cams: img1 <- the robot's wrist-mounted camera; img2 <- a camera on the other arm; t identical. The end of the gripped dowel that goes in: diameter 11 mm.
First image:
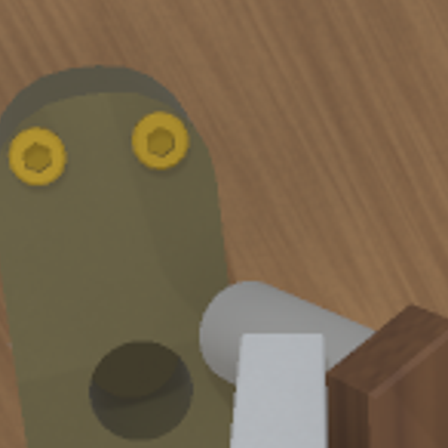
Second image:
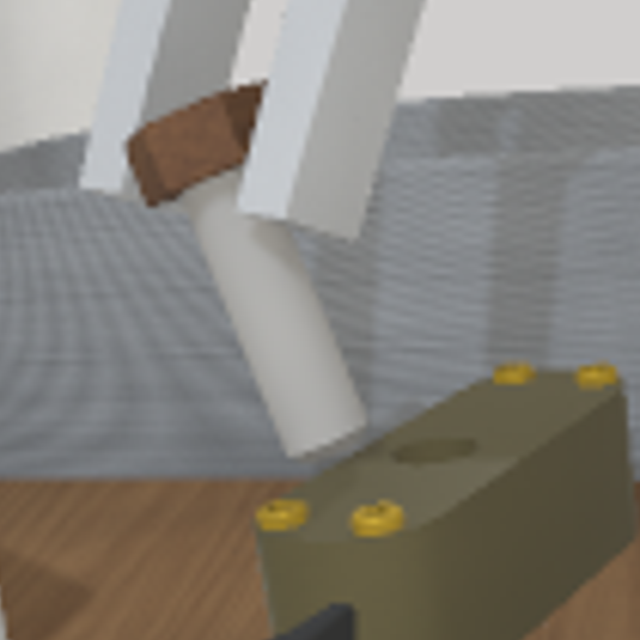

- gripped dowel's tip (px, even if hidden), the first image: [240, 328]
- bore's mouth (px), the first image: [141, 391]
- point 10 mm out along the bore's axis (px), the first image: [148, 418]
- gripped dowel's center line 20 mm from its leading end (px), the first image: [324, 370]
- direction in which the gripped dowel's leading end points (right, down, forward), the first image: [-0.44, -0.23, 0.87]
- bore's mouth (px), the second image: [435, 450]
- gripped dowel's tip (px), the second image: [333, 452]
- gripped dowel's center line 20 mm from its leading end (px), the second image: [272, 304]
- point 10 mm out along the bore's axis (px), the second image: [425, 373]
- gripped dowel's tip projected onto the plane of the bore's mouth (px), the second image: [334, 462]
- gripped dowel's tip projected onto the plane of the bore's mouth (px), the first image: [238, 325]
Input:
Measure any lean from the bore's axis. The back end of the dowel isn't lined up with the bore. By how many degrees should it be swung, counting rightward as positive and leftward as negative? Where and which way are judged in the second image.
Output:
+15°
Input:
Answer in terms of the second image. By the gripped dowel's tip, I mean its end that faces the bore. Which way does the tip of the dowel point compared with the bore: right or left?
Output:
Right
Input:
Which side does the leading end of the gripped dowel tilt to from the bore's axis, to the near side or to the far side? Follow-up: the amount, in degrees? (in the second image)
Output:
10 degrees to the near side
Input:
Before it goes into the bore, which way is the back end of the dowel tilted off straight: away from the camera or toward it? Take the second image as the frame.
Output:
The back end is tilted 10° away from the camera.
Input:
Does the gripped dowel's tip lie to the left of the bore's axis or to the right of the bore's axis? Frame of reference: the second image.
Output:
left
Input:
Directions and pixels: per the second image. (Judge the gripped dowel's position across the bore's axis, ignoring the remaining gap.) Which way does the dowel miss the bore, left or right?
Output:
left
